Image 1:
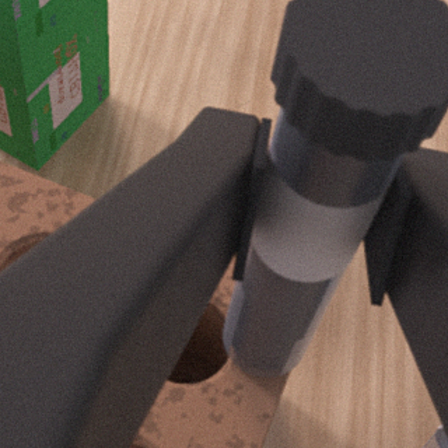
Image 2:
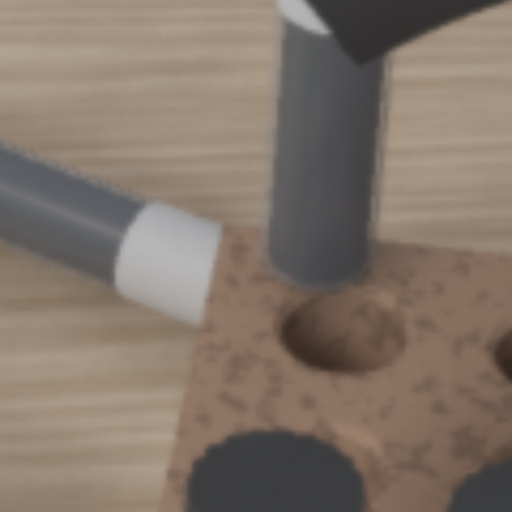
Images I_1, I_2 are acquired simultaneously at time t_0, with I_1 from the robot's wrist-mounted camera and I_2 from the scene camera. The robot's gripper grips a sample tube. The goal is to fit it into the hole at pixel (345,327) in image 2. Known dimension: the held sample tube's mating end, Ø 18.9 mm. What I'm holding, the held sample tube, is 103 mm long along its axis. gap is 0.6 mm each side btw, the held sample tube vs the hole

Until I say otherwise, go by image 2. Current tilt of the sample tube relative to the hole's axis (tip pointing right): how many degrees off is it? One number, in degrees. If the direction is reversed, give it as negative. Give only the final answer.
-1
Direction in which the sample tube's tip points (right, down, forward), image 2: [-0.09, 0.73, 0.68]
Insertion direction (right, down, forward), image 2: [-0.06, 0.72, 0.69]
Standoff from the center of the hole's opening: 0.4 mm
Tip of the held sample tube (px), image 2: (316, 260)
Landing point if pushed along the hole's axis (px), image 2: (316, 261)
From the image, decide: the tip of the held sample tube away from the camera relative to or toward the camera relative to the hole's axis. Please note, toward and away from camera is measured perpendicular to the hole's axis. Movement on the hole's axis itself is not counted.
Away
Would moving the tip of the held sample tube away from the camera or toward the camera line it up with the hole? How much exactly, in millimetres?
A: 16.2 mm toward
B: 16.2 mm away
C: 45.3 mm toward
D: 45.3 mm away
A
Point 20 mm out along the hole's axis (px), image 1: (193, 298)
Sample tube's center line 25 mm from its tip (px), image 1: (282, 291)
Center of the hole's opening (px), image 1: (187, 336)
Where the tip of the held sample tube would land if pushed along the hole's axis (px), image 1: (265, 337)
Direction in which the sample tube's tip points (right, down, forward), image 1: [-0.19, 0.55, 0.82]
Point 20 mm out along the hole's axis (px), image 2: (351, 228)
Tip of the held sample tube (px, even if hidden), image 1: (265, 336)
